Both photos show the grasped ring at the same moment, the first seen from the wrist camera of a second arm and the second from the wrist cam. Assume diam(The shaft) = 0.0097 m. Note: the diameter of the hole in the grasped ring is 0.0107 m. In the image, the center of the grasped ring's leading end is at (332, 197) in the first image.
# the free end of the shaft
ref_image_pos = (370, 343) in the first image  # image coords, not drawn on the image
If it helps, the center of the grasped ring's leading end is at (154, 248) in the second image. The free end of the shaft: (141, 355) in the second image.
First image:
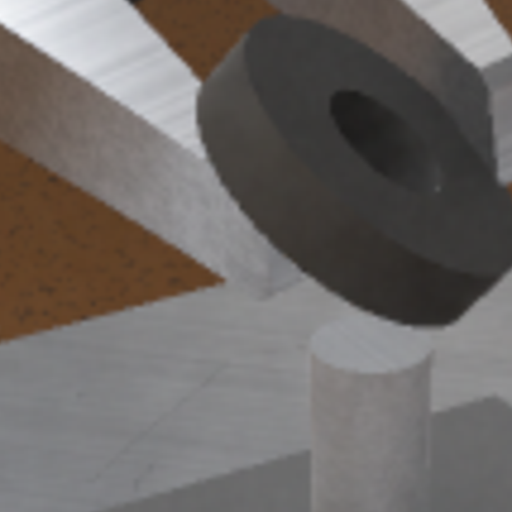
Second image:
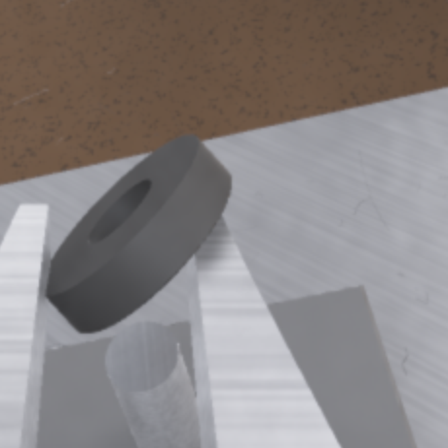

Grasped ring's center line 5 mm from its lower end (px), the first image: (375, 152)
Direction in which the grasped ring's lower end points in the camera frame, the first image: [-0.54, 0.64, 0.55]
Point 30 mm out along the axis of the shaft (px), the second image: (82, 196)
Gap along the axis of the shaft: 15 mm
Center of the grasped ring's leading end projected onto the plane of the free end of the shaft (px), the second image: (179, 325)
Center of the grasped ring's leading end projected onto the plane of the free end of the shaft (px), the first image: (332, 376)
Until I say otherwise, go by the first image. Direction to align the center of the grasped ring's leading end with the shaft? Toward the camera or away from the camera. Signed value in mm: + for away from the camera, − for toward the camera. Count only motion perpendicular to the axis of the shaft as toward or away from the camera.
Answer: 5
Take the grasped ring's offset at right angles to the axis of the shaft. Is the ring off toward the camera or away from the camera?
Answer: toward the camera
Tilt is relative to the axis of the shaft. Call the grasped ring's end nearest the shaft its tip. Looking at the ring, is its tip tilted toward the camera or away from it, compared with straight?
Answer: away
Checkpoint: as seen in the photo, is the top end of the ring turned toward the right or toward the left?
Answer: right
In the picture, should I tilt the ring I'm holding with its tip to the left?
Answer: No
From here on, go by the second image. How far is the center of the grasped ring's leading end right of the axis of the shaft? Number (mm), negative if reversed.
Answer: 6
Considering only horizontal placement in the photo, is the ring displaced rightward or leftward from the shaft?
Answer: It's displaced rightward.
